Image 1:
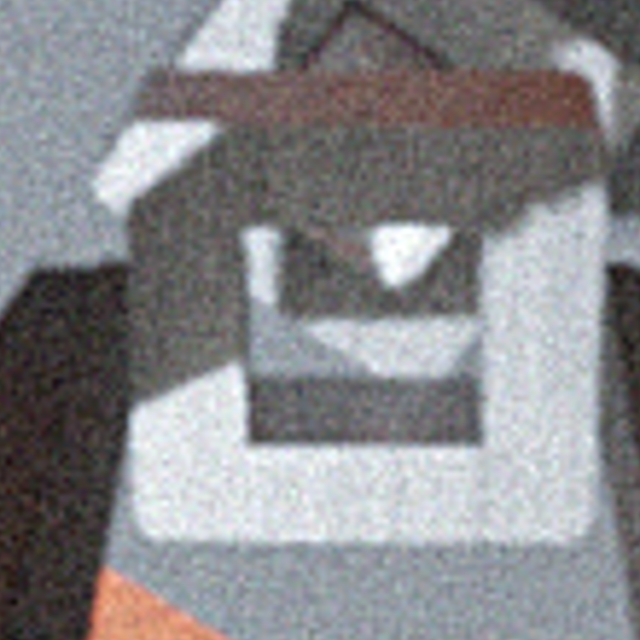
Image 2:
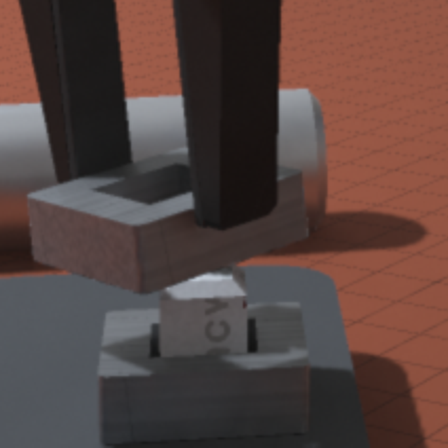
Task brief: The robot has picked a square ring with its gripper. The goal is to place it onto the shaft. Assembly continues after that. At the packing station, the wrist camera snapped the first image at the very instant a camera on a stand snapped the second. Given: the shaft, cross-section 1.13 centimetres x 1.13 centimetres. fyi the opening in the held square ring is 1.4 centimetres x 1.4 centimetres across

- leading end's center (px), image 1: (365, 272)
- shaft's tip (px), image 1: (382, 187)
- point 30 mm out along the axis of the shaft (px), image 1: (411, 398)
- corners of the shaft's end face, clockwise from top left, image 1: (368, 103), (471, 172), (396, 269), (294, 202)
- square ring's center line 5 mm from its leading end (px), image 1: (365, 311)
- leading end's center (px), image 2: (171, 249)
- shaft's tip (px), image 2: (202, 271)
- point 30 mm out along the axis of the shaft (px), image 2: (198, 44)
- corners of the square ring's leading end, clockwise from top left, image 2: (30, 261), (194, 207), (313, 237), (143, 296)
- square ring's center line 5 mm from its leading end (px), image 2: (167, 211)
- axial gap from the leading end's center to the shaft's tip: 3.6 mm
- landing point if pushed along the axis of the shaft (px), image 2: (171, 276)
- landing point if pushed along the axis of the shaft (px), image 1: (362, 251)
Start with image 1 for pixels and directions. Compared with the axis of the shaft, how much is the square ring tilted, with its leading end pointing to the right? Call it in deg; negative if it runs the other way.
3
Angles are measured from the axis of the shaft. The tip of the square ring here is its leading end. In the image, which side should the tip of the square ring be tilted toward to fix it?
Left
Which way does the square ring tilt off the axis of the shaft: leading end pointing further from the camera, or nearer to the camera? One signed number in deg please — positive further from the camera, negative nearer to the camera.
-4
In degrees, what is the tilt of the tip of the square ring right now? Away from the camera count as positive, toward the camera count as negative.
-4°
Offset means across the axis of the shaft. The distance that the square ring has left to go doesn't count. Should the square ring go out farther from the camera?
No
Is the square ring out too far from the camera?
Yes
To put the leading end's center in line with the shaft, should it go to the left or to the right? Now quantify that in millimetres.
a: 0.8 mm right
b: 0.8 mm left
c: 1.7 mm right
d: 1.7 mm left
c
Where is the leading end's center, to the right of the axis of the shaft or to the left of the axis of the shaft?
left
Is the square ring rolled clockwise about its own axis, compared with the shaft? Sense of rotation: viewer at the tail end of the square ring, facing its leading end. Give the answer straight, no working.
no
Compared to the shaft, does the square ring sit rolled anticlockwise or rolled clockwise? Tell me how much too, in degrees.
36° anticlockwise
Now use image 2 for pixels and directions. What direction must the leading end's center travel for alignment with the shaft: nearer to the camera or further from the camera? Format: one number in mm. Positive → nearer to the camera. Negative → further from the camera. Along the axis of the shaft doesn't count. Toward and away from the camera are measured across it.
-1.4
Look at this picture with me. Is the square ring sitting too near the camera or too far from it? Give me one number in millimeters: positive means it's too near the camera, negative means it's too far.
+1.4 mm
